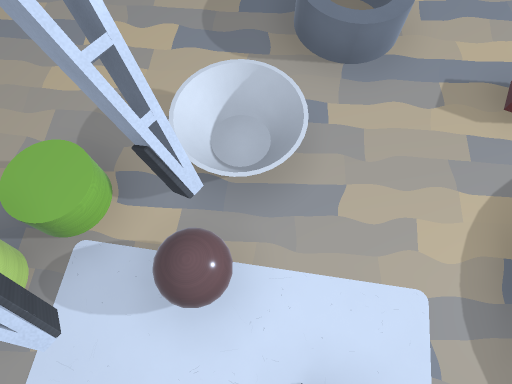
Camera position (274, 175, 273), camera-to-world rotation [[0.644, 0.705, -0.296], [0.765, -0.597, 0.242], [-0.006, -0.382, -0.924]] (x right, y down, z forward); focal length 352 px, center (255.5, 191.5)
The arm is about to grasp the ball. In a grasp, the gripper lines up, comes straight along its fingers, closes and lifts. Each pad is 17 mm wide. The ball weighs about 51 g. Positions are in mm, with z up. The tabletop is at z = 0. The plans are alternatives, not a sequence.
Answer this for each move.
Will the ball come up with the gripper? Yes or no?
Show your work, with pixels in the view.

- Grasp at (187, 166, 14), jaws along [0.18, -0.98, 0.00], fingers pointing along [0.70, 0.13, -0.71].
Open fingertips: (146, 279) and (199, 221)
Their height above the table: 14 mm
Way in: clear.
The fingers overlap it by 13 mm from their tips.
They meet a corner or a slope.
That's too steep for friction to hold.
Answer: No

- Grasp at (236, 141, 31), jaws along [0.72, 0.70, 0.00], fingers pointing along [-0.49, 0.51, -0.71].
Open fingertips: (137, 321) and (223, 330)
Their height above the table: 31 mm
Way in: clear.
Between the pads: nothing. They close 8 mm short of it.
Answer: No
